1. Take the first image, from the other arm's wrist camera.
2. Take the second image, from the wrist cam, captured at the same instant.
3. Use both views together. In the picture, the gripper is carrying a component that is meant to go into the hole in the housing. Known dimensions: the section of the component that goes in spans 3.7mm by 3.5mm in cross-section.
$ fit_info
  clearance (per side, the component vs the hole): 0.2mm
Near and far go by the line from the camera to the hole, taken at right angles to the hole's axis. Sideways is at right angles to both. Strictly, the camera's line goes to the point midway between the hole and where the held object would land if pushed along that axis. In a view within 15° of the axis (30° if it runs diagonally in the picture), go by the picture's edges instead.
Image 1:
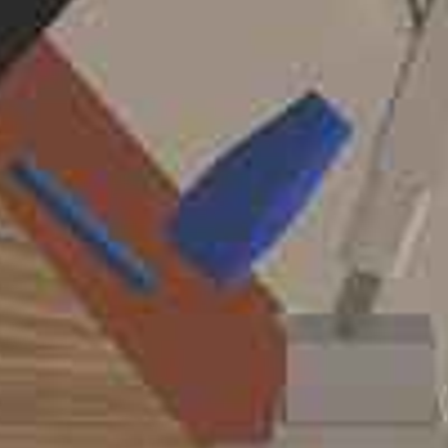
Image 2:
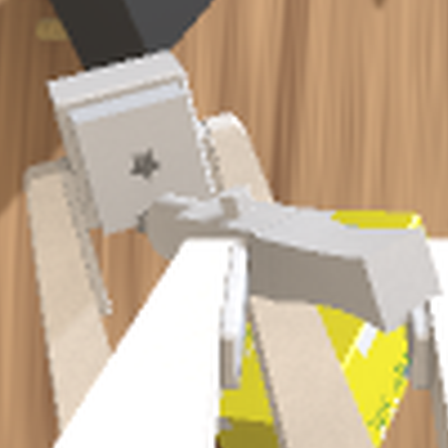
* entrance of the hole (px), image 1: (361, 327)
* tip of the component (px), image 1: (342, 335)
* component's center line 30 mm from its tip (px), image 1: (443, 56)
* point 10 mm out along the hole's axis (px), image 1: (361, 234)
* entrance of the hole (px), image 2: (145, 165)
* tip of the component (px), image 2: (145, 221)
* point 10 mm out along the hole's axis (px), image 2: (156, 184)
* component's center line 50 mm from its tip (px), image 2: (370, 272)
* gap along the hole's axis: 0.0007 m
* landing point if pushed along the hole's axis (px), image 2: (144, 220)
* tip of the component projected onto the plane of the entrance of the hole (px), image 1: (342, 342)

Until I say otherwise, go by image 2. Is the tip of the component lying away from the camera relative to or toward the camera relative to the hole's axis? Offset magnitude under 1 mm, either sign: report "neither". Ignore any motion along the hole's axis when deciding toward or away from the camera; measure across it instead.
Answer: away

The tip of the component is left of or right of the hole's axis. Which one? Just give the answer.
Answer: left

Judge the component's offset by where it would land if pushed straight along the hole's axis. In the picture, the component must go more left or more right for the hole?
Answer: More right

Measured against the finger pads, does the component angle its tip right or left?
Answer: left

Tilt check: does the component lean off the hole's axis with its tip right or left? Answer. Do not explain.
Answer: left

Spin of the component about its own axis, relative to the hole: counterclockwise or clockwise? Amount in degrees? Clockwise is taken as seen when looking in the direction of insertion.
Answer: Hard to tell from this view: probably between 7.0° clockwise and 31.0° counterclockwise. I'd look again from closer, or from another side.

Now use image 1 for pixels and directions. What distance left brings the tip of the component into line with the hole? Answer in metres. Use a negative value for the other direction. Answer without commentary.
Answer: -0.0019

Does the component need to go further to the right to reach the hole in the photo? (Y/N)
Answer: Y

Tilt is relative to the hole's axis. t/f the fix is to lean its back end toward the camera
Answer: true

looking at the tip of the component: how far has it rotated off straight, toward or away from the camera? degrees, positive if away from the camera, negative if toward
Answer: -4.0°
